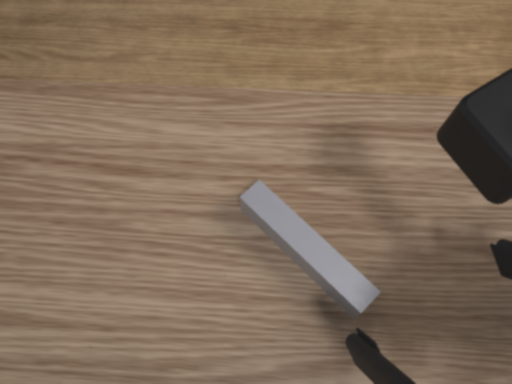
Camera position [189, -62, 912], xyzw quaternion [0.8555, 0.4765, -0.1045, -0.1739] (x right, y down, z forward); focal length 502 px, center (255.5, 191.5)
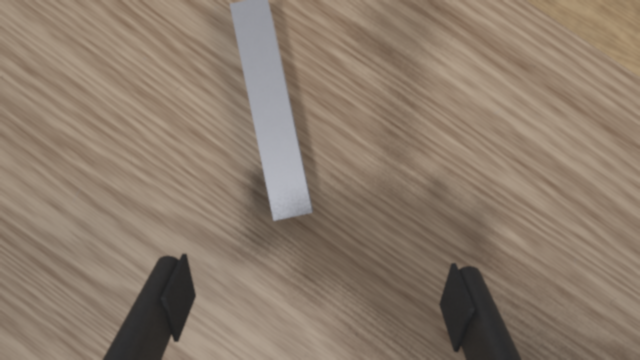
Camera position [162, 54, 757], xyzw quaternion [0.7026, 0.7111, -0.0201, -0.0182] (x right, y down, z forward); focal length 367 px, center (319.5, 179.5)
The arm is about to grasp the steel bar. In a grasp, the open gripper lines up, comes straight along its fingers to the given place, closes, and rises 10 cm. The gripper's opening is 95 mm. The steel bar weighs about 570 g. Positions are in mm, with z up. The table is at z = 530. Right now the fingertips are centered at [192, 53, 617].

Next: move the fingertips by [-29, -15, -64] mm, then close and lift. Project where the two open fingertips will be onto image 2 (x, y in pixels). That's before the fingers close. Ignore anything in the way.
[206, 198] and [377, 203]

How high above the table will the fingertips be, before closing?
23 mm

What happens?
It swings in the fingers, since they grip too far from its center of mass.

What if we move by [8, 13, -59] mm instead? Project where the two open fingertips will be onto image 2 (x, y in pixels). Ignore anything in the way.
[254, 267] and [431, 273]

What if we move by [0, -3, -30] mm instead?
[207, 261] and [415, 268]

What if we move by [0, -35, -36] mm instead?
[145, 258] and [345, 265]

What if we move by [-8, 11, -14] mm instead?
[231, 248] and [460, 256]

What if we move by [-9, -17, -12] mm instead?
[161, 246] and [393, 254]

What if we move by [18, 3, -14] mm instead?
[210, 312] and [441, 320]

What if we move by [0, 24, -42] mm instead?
[270, 258] and [464, 265]

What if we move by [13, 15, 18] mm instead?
[217, 329] and [510, 339]
